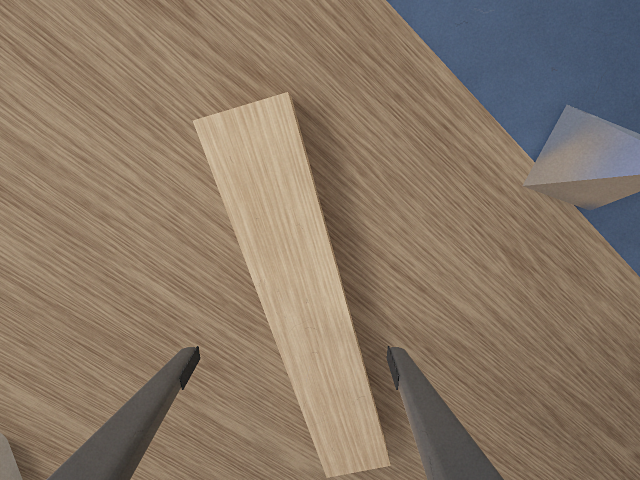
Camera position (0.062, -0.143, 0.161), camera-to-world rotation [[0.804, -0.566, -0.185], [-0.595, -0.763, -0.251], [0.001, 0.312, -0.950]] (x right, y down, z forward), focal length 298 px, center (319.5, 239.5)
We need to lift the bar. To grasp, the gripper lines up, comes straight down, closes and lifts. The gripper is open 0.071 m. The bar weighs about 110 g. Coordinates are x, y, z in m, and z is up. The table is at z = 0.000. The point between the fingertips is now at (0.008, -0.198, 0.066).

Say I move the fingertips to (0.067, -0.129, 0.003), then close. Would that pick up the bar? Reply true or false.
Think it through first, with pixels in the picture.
Open fingertips: (239, 110) and (385, 110)
Their height above the table: 0.003 m
Way in: a finger hits the bar at (230, 113).
Answer: false
